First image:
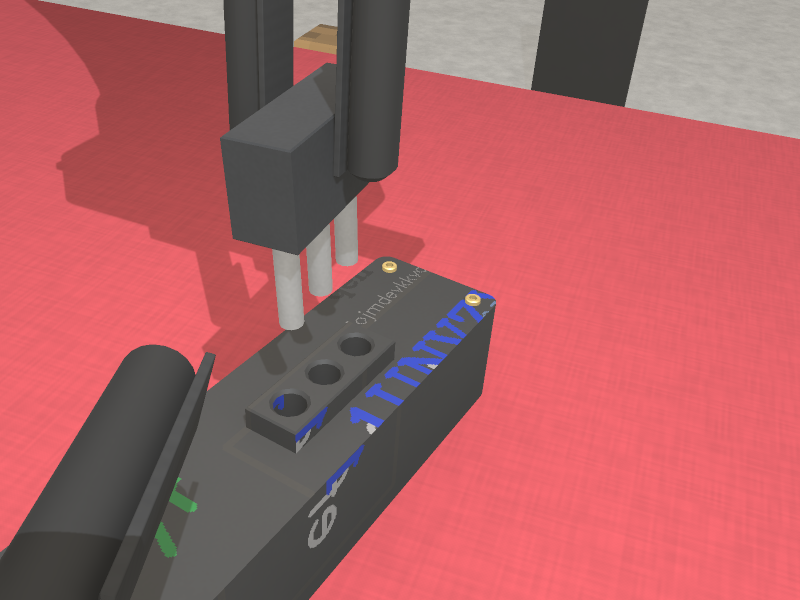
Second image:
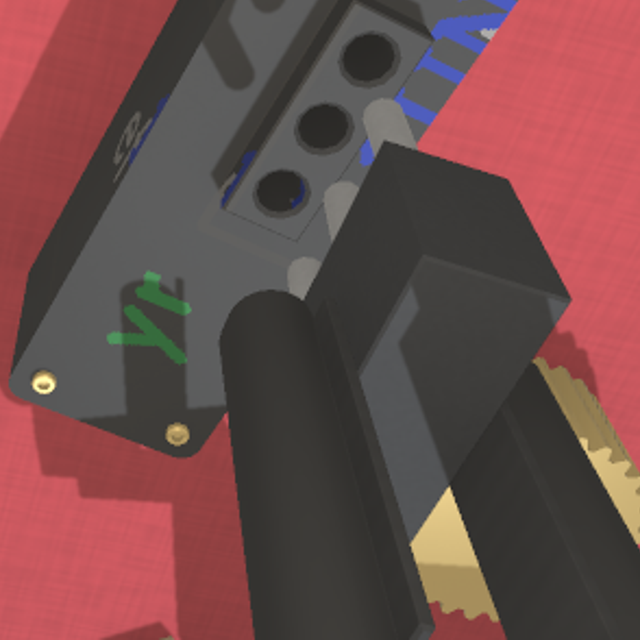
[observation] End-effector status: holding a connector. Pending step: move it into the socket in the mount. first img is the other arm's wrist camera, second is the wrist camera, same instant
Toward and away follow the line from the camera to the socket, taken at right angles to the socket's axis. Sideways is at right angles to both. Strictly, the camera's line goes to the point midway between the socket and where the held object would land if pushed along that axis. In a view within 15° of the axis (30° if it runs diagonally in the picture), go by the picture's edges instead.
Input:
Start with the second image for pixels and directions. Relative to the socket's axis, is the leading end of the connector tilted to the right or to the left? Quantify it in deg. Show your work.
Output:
Leading end at (342, 197)
30 mm back along its center line: (381, 361)
If it were straight, that would be at (397, 357)
The difference has a component of 16.1 px to the left
At about 10.46 px/mm, that's 16.1 / 10.46 = 1.5 mm
Its back end leans asin(1.5 / 30) = 3° that way, so its leading end points to the right
So: Right, 3°
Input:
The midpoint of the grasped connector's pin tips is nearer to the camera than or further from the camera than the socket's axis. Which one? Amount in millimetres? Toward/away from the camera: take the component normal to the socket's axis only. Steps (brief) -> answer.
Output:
The second image: leading end at (342, 197), socket at (324, 129)
The first image: leading end at (320, 289), socket at (324, 371)
Let g be the gap along the axis, d the offset away from the second image's camera, and s the offset to the right in the second image
s ≈ -0.6 mm
In the second image it looks 8.7 mm out along the axis: 0.48 g + 0.88 d = 8.7
In the first image it looks 16.7 mm out along the axis: 0.76 g - 0.63 d + 0.13 s = 16.7
Solving: g = 20.8 mm, d = -1.5 mm
So: Nearer, 1.5 mm
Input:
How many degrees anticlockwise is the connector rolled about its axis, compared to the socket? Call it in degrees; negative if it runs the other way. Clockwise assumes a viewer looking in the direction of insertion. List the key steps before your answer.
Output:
Across its leading end, its midline runs from (326, 192) to (359, 202)
Matched to the socket, that would run from (327, 190) to (357, 204)
So it's rolled about 9° anticlockwise
So: 9
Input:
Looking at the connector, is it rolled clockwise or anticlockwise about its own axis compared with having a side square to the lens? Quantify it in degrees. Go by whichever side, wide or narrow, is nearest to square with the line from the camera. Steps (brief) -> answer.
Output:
Across its leading end, its midline runs from (326, 192) to (359, 202)
Square to the camera, that would run from (325, 201) to (360, 193)
So it's rolled about 34° clockwise
So: Clockwise, 34°
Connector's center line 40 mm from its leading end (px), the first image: (310, 103)
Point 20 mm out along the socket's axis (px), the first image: (325, 296)
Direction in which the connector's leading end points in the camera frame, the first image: [-0.01, 0.81, 0.59]
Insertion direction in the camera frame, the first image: [-0.06, 0.81, 0.58]
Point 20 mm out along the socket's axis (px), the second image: (349, 201)
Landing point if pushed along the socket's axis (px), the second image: (317, 122)
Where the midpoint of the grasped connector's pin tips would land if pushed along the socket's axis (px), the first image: (320, 368)
